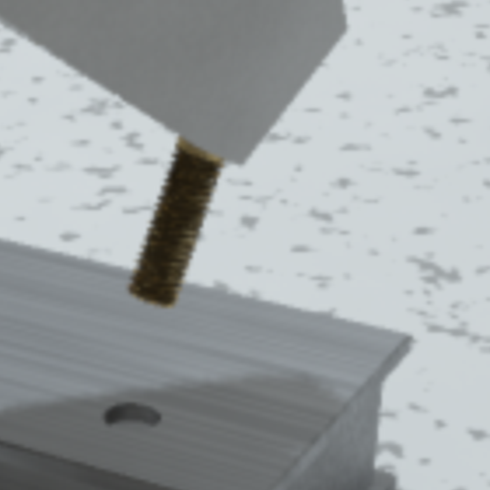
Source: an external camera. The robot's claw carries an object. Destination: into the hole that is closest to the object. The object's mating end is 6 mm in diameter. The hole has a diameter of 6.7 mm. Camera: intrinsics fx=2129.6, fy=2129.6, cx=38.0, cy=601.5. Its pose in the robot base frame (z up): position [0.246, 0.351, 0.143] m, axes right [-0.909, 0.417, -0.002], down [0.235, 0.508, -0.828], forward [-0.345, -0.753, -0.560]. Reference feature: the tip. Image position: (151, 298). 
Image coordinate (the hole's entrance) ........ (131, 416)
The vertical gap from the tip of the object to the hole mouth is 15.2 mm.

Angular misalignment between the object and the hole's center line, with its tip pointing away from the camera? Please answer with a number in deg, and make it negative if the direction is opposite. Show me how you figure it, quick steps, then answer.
If it were straight, the object would be seen about 64° from end-on
It's seen about 75° from end-on
Its top leans 75 - 64 = 11° farther from the camera, so its tip points closer to the camera
=> -11
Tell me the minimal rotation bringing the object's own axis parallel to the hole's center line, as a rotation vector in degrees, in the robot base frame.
[-1, 19, 0]
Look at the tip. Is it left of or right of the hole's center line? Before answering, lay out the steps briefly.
Tip at (151, 298), hole at (131, 416)
Gap along the axis ≈ 15.2 mm
Pushed straight in, it lands at (147, 416)
Its miss has a component of 15.8 px right
Scale that way ≈ 8.64 px/mm
Offset = 15.8 / 8.64 = 1.8 mm
=> Right
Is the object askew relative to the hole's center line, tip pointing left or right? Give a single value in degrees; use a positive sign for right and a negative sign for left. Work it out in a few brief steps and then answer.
Tip at (151, 298)
10 mm back along its center line: (179, 213)
If it were straight, that would be at (153, 214)
The difference has a component of 26.1 px right
At about 9.13 px/mm, that's 26.1 / 9.13 = 2.9 mm
Its top leans asin(2.9 / 10) = 17° that way, so its tip points left
=> -17
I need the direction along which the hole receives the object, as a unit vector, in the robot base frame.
[0.00, 0.00, -1.00]
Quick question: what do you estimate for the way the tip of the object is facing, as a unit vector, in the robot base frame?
[0.33, 0.02, -0.94]
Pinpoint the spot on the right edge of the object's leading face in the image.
(175, 305)
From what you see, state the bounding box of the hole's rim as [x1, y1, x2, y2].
[103, 403, 160, 431]
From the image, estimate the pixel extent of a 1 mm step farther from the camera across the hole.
4.2
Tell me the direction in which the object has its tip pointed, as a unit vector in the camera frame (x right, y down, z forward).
[-0.29, 0.87, 0.40]
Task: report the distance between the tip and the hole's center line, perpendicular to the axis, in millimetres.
1.8
